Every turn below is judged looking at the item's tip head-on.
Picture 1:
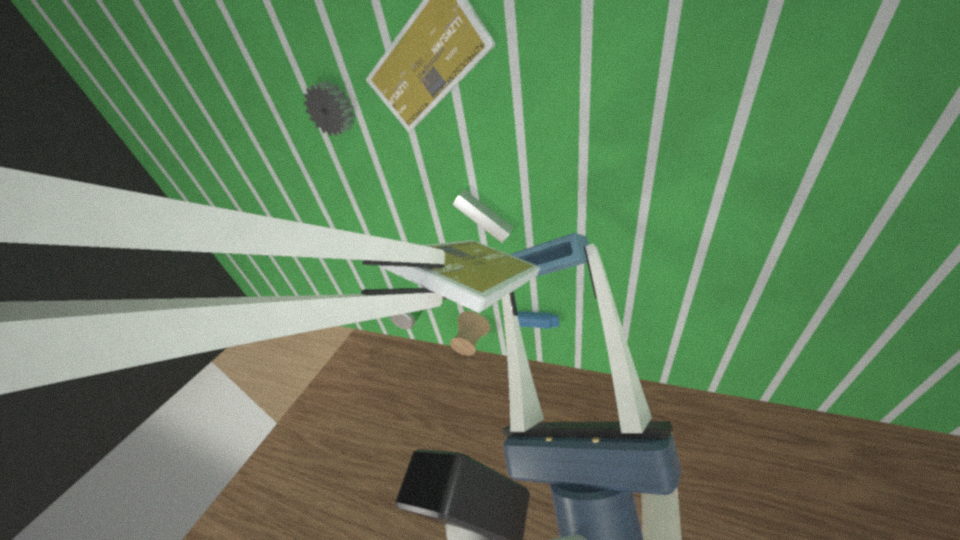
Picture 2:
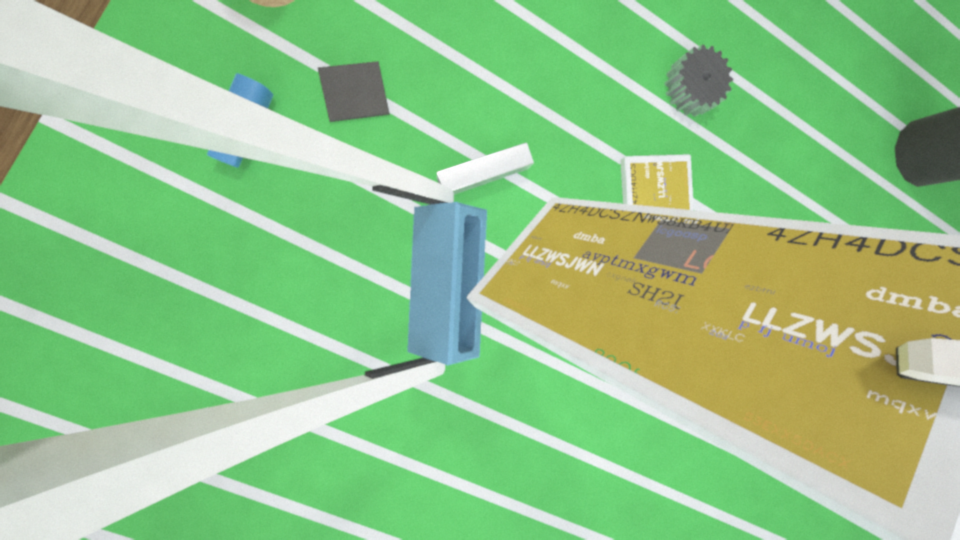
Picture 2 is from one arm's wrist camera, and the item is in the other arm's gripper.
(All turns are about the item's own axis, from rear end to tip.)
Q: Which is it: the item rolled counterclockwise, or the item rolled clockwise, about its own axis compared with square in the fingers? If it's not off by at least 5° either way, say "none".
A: counterclockwise
